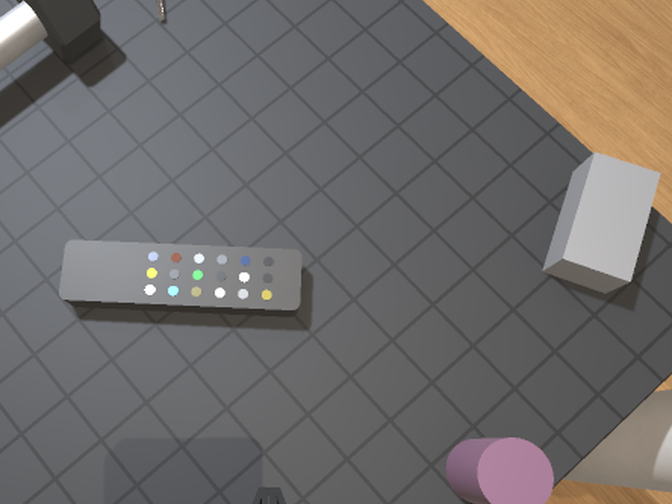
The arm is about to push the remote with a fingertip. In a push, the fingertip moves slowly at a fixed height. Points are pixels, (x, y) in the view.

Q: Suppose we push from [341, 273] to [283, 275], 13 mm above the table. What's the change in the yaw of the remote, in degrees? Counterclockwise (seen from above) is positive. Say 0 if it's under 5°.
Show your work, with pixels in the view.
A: In the view, it goes mostly left.
The center of mass is at [182, 278].
The push's line passes through the center of mass.
Pushing left, through the center of mass, slides it with almost no turn.
Answer: 0
